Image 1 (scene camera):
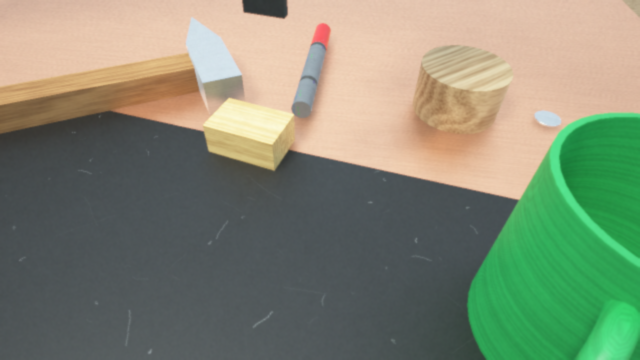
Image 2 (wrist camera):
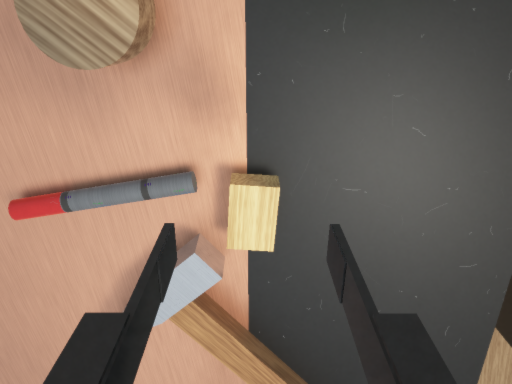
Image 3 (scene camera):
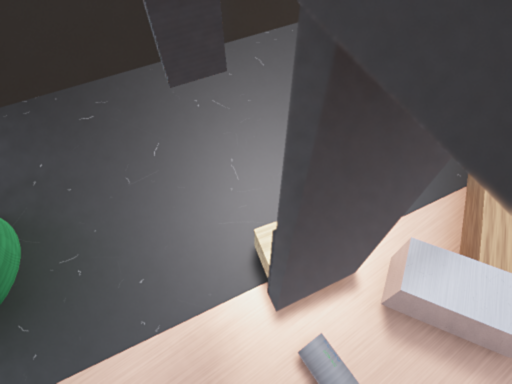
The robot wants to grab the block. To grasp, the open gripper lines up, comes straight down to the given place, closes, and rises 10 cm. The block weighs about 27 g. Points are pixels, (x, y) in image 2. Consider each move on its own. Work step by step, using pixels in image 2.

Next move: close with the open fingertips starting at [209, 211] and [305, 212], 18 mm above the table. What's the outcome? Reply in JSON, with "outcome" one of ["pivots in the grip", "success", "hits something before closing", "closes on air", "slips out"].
Way in: clear.
The fingers overlap it by 6 mm from their tips.
Width at the pads: 35 mm
Once gripped, the pads press on it head-on.
Weight: about 27 g
Center of mass: [252, 212], 3 mm horizontally from the middle of where it's gripped
The pads can hold that.
Answer: {"outcome": "success"}

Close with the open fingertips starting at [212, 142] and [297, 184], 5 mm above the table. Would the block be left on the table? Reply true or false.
Way in: clear.
The fingers overlap it by 19 mm from their tips.
They meet a corner or a slope.
That's too steep for friction to hold.
Answer: true

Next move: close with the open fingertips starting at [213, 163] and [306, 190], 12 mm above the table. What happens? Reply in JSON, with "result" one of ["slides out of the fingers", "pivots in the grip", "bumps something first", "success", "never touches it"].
Way in: clear.
The fingers overlap it by 12 mm from their tips.
Width at the pads: 36 mm
Once gripped, the pads press on it about 5° from head-on.
Weight: about 27 g
Center of mass: [252, 212], 24 mm horizontally from the middle of where it's gripped
The pads can hold that.
Answer: {"result": "success"}

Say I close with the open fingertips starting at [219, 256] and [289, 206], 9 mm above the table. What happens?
Way in: a finger hits the hammer at [207, 264].
Answer: A finger hits the hammer on the way in.

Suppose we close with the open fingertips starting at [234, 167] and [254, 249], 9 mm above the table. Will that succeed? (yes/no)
Way in: clear.
The fingers overlap it by 15 mm from their tips.
Width at the pads: 57 mm
Once gripped, the pads press on it about 10° from head-on.
Weight: about 27 g
Center of mass: [252, 212], 7 mm horizontally from the middle of where it's gripped
The pads can hold that.
Answer: yes
